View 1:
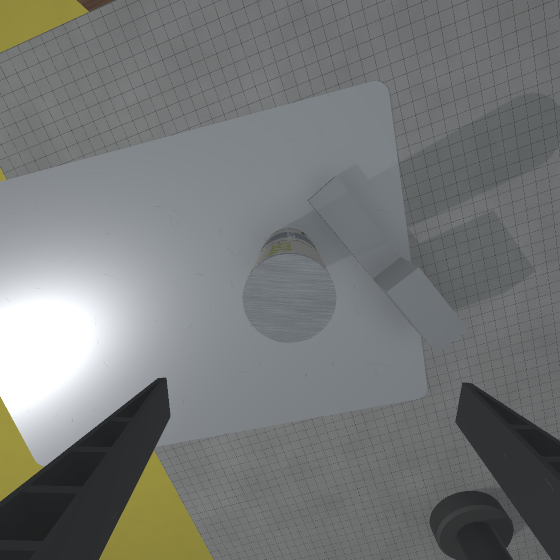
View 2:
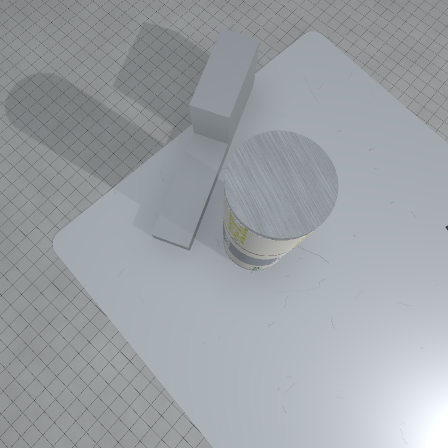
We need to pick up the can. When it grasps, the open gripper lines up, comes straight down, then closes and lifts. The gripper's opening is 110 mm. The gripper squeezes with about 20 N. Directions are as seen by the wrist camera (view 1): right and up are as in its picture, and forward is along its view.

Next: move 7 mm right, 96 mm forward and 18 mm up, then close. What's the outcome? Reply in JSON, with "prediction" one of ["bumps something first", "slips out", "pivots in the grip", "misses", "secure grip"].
{"prediction": "slips out"}
